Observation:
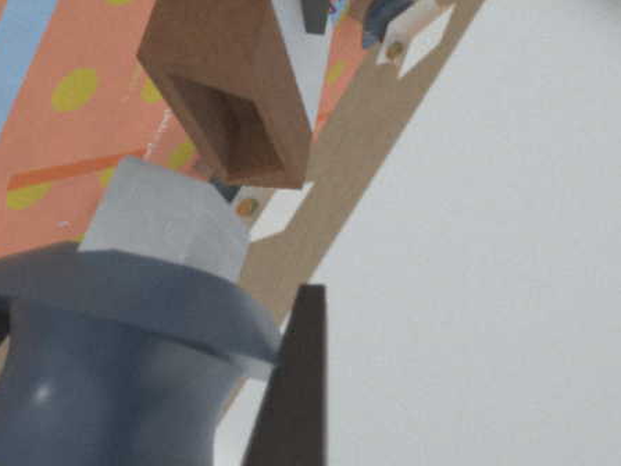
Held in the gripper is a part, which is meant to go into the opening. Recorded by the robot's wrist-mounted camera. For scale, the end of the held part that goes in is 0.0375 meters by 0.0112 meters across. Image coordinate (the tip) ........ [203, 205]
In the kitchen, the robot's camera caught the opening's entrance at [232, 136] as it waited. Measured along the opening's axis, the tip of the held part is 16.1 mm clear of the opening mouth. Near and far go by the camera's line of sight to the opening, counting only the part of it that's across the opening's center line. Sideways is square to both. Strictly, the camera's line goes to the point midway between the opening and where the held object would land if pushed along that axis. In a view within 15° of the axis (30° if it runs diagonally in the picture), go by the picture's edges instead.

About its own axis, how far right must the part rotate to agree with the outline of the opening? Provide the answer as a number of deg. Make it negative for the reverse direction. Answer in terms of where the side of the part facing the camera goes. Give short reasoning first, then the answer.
Across its tip, its midline runs from [172, 198] to [233, 211]
Matched to the opening, that would run from [172, 198] to [233, 211]
So it's rolled about 0°
Answer: 0
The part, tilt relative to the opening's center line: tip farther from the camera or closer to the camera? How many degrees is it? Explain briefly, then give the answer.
If it were straight, the part would be seen about 71° from end-on
It's seen about 75° from end-on
Its tail end leans 75 - 71 = 4° farther from the camera, so its tip points closer to the camera
Answer: closer, 4°
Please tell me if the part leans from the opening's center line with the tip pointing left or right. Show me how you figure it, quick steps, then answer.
Tip at [203, 205]
30 mm back along its center line: [128, 396]
If it were straight, that would be at [151, 400]
The difference has a component of 23.7 px left
At about 7.39 px/mm, that's 23.7 / 7.39 = 3.2 mm
Its tail end leans asin(3.2 / 30) = 6° that way, so its tip points right
Answer: right
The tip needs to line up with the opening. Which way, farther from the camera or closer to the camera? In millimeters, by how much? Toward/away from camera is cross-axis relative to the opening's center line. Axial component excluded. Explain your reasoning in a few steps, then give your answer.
Tip at [203, 205], opening at [232, 136]
Gap along the axis ≈ 16.1 mm
Pushed straight in, it lands at [225, 120]
Its miss has a component of 13.7 px closer to the camera
Scale that way ≈ 2.44 px/mm
Offset = 13.7 / 2.44 = 5.6 mm
Answer: farther, 5.6 mm
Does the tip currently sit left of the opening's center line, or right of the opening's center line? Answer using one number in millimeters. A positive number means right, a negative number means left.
-1.9
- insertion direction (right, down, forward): [0.08, -0.87, 0.48]
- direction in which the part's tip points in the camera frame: [0.21, -0.87, 0.44]
